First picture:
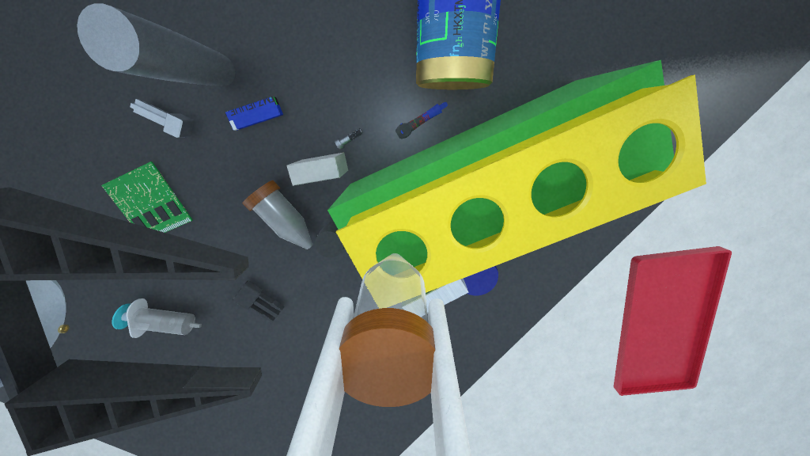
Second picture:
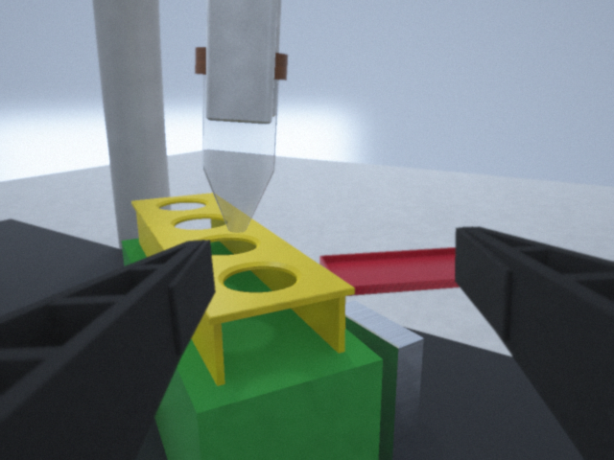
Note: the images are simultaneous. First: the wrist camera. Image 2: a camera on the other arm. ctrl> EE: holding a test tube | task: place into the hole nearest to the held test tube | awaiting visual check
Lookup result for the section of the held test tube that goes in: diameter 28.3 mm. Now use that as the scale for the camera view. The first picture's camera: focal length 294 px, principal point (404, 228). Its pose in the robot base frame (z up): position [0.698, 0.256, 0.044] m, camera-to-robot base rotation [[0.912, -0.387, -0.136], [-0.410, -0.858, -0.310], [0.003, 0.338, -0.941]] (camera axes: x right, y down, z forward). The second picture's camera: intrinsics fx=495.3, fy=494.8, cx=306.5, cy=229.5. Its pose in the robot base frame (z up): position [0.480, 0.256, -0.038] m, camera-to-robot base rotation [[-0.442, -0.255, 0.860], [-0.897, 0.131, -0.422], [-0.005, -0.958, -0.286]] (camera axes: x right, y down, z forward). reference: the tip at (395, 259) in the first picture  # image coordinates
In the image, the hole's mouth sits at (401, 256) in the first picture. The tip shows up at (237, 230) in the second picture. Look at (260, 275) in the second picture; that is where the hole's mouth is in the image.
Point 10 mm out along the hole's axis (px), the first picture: (401, 263)
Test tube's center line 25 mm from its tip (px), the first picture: (393, 287)
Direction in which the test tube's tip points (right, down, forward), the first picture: [0.00, -0.41, 0.91]
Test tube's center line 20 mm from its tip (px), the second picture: (238, 181)
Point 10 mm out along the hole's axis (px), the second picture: (259, 253)
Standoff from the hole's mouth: 21.5 mm
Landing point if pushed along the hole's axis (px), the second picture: (239, 279)
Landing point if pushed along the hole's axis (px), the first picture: (396, 243)
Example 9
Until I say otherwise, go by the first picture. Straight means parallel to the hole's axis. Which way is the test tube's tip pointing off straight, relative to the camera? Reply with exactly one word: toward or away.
toward
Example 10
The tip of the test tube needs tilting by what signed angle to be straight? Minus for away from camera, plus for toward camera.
-4°
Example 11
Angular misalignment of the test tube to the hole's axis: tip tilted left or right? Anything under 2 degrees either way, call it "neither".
neither
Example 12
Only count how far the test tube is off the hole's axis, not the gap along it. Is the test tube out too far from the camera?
No
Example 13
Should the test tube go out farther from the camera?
Yes
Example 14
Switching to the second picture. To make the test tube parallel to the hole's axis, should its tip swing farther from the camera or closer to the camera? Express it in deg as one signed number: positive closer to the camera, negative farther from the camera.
+1
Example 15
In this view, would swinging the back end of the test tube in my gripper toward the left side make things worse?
No
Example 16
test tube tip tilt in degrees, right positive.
-4
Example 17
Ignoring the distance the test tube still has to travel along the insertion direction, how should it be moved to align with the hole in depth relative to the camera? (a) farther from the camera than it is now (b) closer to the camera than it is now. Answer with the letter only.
a
